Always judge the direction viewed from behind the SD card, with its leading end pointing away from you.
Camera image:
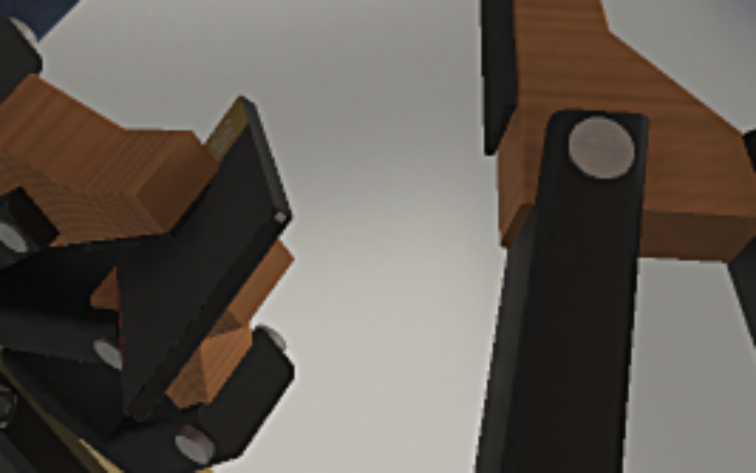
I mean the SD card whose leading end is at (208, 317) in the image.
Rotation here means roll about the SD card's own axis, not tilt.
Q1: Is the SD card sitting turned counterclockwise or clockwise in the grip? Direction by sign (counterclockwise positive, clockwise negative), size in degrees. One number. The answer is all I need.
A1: -18.3
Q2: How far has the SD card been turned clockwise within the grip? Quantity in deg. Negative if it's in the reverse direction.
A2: 18.3
